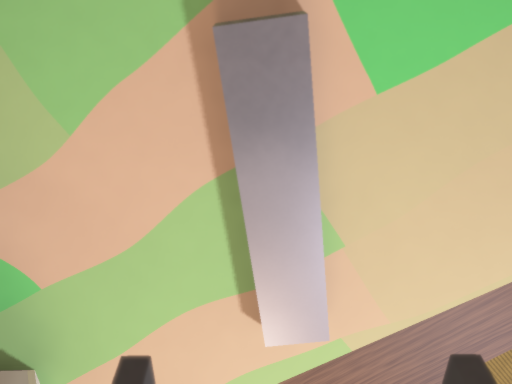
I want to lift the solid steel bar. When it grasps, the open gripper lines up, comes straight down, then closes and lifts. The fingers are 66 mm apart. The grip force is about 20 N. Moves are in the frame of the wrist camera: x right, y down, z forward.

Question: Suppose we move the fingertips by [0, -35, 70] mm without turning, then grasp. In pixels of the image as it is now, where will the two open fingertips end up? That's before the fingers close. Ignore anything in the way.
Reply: [197, 212] and [363, 211]

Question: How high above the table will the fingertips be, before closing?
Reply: 15 mm

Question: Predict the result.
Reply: The fingers miss it, and close on air.
